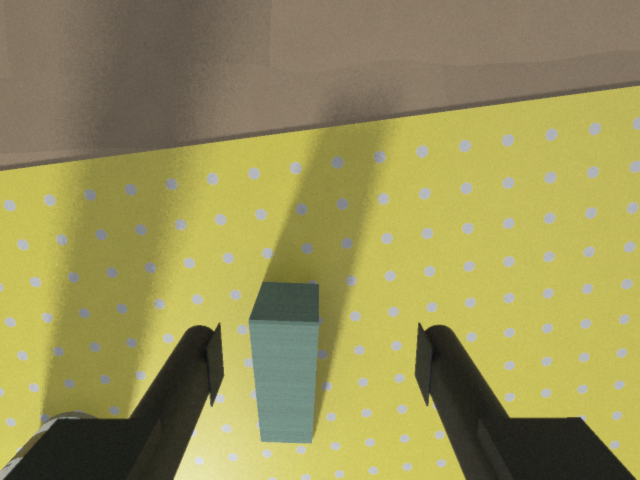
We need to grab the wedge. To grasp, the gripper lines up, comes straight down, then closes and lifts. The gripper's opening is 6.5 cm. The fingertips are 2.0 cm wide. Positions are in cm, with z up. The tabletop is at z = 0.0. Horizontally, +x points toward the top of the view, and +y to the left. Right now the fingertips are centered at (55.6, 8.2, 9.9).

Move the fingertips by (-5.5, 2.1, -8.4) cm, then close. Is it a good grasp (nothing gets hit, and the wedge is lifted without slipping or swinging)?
Yes.

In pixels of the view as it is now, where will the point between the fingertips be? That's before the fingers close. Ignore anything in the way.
(282, 358)

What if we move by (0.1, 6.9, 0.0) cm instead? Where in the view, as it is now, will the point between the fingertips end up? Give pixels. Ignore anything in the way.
(112, 346)

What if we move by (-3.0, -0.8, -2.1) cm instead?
(339, 388)

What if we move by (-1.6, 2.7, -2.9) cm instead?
(254, 346)

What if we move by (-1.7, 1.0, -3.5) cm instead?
(296, 343)
